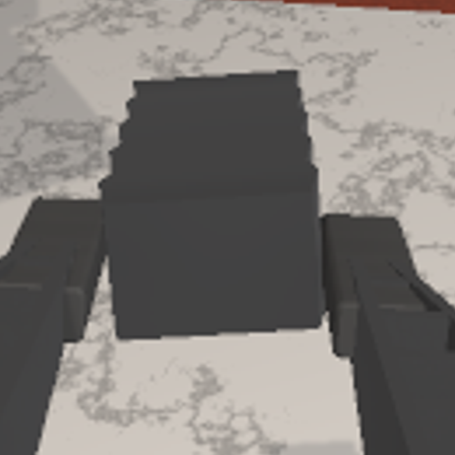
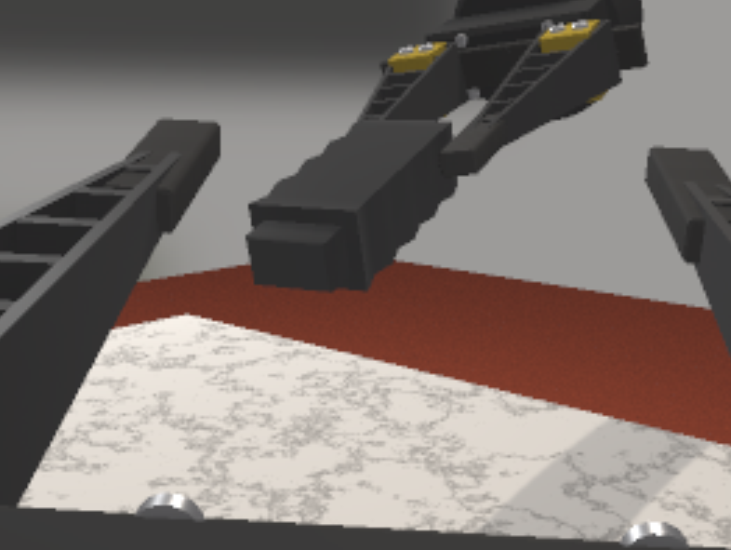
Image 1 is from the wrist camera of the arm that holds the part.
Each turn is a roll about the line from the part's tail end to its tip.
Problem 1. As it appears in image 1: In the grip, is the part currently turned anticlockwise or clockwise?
Anticlockwise
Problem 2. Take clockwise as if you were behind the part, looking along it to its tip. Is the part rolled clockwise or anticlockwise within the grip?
Anticlockwise
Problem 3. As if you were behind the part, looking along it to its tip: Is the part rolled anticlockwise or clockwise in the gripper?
Anticlockwise
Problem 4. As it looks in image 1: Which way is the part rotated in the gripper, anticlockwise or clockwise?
Anticlockwise
